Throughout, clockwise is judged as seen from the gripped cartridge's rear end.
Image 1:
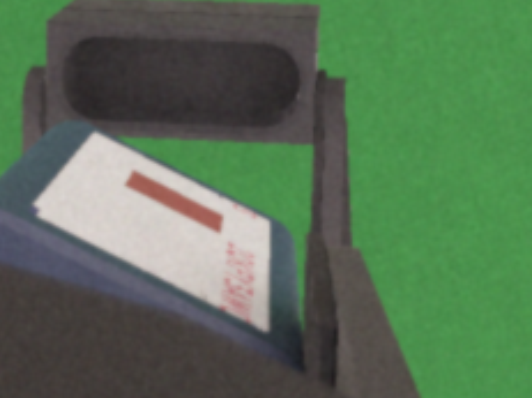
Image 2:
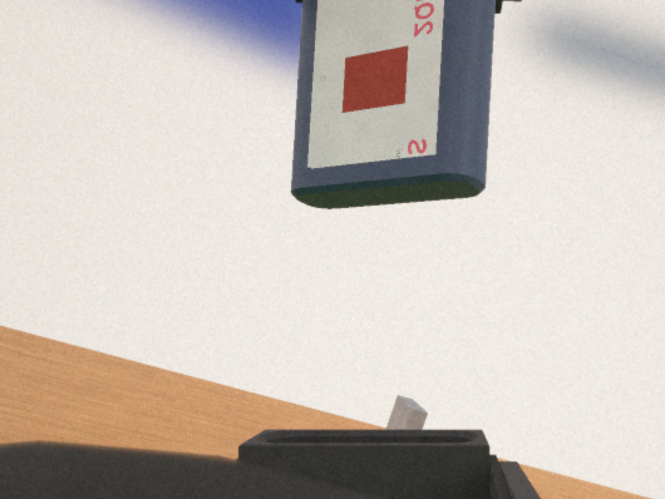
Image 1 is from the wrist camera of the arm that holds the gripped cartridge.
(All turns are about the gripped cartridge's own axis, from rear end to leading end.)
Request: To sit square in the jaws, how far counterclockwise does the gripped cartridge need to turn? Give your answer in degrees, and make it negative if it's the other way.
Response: +25.8

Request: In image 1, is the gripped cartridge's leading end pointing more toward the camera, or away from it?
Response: away
